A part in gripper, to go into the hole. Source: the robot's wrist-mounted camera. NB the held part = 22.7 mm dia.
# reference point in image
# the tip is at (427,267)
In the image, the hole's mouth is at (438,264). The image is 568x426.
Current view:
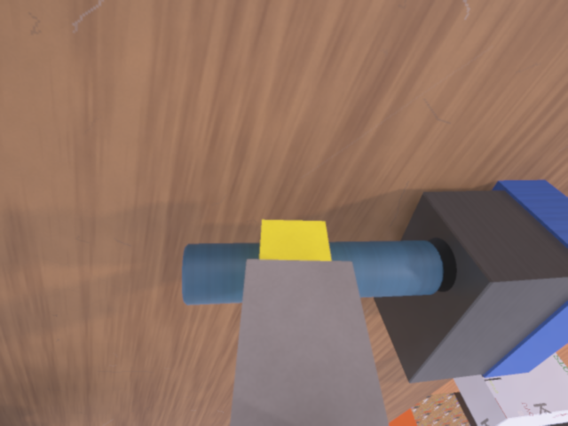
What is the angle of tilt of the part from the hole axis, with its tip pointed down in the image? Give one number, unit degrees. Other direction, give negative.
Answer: 2
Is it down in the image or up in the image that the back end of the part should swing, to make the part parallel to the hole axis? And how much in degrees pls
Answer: Down, 2°
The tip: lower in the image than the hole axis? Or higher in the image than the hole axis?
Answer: Lower
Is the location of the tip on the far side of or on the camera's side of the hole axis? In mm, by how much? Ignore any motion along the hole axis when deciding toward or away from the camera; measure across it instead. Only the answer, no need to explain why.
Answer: Camera's side, 0.1 mm
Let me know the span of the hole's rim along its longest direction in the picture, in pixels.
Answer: 55 px
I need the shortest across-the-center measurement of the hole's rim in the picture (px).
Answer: 34 px
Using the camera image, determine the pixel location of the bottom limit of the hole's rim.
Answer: (442,292)
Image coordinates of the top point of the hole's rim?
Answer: (433,237)
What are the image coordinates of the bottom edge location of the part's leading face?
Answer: (430,291)
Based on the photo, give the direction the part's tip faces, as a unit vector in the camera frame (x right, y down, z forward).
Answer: [0.99, 0.00, 0.17]
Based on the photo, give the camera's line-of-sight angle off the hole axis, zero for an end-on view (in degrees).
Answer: 55°
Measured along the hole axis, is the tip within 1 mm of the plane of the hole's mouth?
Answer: No
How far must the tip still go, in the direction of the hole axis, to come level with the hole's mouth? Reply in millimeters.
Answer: 5.3 mm
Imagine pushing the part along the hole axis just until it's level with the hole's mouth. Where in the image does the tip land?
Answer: (438,266)
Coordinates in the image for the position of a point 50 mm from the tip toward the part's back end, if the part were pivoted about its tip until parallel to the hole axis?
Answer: (313,273)
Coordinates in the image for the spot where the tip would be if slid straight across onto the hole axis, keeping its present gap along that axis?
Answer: (426,265)
